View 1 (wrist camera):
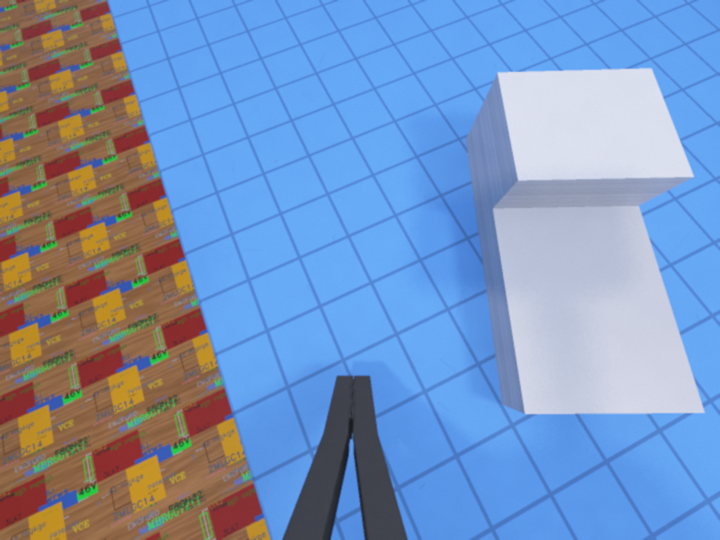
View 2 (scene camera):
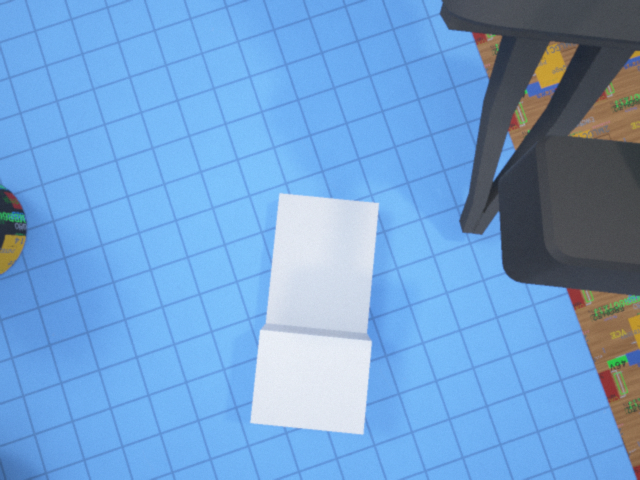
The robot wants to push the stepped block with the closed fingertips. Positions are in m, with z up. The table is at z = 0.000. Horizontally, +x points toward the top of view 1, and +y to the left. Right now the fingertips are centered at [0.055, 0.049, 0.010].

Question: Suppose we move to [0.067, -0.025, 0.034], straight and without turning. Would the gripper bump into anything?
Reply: No.

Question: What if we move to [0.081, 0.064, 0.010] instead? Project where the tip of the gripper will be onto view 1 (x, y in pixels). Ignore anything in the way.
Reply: [315, 315]

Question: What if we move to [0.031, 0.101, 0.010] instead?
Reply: [204, 458]

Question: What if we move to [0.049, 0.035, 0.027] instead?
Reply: [395, 416]

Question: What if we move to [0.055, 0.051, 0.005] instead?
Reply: [349, 384]
